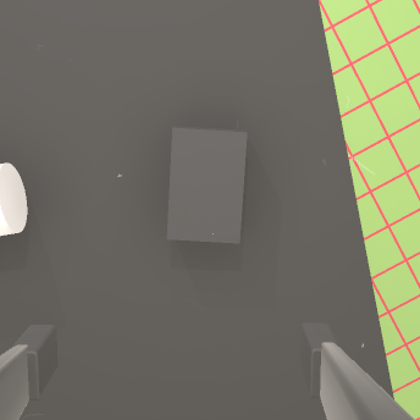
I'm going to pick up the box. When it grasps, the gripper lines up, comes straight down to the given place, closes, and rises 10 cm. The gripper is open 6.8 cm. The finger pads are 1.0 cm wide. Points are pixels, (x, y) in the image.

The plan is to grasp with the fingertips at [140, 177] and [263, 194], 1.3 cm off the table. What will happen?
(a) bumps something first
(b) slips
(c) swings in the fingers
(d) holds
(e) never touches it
d
